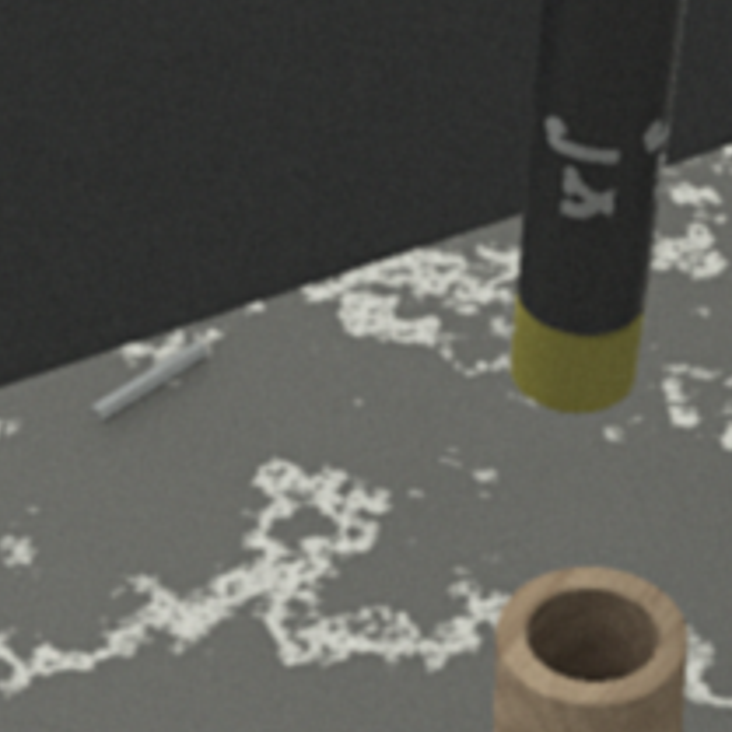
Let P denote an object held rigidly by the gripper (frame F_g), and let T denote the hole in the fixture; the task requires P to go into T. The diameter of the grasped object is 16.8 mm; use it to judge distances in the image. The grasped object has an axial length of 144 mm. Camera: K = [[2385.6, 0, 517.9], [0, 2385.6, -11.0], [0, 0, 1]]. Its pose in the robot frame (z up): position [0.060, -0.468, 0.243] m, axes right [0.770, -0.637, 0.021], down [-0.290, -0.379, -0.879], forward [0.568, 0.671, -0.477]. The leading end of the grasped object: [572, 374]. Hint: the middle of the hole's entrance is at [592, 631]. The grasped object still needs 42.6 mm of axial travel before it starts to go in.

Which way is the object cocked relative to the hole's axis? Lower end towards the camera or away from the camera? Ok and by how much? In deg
away, 5.0°
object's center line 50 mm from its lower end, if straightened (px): [585, 46]

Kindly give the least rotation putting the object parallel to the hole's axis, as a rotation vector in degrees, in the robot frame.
[-6, 1, 0]

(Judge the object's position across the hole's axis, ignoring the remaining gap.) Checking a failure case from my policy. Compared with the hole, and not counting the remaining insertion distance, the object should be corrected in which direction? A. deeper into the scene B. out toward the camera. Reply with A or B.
B
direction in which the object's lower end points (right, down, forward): [-0.07, 0.83, 0.55]

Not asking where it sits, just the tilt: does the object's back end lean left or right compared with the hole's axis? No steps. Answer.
right

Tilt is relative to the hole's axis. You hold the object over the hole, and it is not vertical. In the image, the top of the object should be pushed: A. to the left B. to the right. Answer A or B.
A
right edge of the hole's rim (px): [658, 635]
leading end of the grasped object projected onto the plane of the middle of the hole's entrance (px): [562, 617]

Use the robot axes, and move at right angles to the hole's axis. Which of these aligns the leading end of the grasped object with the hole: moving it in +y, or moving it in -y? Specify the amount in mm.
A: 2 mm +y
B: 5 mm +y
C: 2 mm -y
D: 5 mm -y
D
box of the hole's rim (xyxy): [526, 585, 658, 679]
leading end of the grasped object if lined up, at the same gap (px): [603, 388]

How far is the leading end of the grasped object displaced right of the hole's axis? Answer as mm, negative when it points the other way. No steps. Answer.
-4

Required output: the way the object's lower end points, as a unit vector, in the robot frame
[0.02, 0.10, -0.99]

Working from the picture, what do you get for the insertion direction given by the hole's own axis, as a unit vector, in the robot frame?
[0.00, 0.00, -1.00]
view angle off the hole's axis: 46.5°
